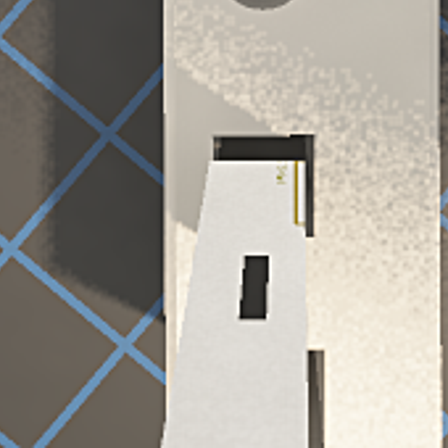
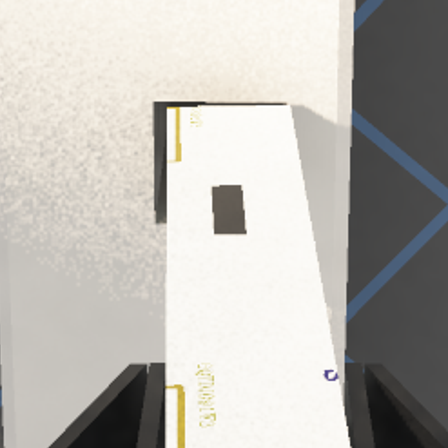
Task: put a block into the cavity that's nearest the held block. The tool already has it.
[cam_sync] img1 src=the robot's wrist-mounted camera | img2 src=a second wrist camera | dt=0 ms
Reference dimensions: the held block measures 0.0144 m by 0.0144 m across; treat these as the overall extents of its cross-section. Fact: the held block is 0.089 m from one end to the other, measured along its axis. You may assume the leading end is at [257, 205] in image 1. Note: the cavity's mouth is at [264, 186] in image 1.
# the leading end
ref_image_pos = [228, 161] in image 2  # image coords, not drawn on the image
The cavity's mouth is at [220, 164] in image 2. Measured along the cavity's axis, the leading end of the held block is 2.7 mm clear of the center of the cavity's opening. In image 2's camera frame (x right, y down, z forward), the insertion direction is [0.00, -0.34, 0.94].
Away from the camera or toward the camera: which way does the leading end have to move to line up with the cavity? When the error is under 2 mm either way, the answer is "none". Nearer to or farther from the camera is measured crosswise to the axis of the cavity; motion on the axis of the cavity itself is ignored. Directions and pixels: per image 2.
none
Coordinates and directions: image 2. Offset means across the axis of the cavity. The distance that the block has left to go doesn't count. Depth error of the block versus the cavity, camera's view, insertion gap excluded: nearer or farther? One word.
nearer
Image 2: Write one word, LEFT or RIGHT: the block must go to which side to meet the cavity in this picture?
LEFT
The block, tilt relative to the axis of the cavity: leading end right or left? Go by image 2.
left
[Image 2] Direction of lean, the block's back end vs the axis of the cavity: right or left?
right
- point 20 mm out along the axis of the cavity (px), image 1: [266, 264]
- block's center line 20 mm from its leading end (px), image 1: [251, 288]
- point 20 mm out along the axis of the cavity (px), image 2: [216, 233]
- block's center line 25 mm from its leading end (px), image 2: [235, 249]
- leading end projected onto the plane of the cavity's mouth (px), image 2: [229, 152]
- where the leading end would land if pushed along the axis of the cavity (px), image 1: [257, 196]
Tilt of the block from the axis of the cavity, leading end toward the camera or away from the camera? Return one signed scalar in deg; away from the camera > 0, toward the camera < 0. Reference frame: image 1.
0
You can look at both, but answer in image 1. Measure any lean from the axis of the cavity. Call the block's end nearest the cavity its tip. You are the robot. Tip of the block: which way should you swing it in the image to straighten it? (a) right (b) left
b
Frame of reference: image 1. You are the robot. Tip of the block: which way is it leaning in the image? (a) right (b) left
a
